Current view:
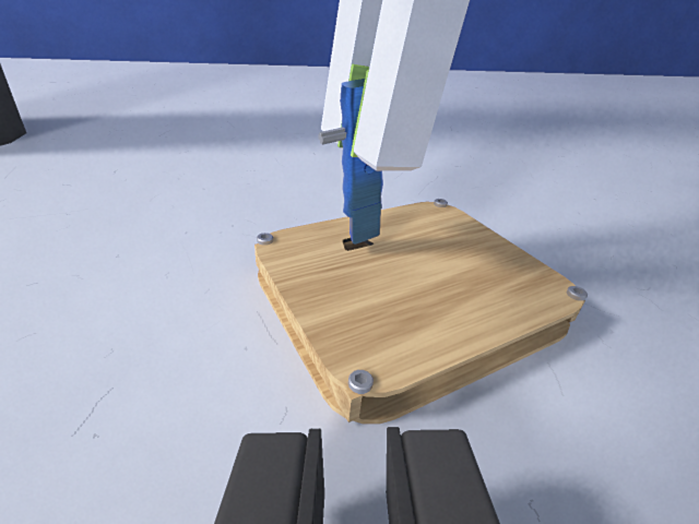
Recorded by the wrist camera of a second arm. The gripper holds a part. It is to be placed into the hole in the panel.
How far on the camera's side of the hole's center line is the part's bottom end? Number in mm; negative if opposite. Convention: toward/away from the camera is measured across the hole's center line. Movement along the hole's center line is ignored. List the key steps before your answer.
Tip at [362, 235], hole at [355, 242]
Gap along the axis ≈ 5.4 mm
Pushed straight in, it lands at [361, 247]
Its miss has a component of 4.7 px towards the camera
Scale that way ≈ 1.44 px/mm
Offset = 4.7 / 1.44 = 3.3 mm
Answer: 3.3
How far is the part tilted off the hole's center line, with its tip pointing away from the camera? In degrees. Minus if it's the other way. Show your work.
Tip at [362, 235]
50 mm back along its center line: [363, 88]
If it were straight, that would be at [377, 85]
The difference has a component of 3.3 px towards the camera
At about 0.72 px/mm, that's 3.3 / 0.72 = 4.6 mm
Its tail end leans asin(4.6 / 50) = 5° that way, so its tip points away from the camera
Answer: 5
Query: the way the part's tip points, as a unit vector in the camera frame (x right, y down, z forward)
[0.01, 0.77, 0.64]
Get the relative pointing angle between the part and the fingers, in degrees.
14
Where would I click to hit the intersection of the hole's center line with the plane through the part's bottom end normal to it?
[356, 230]
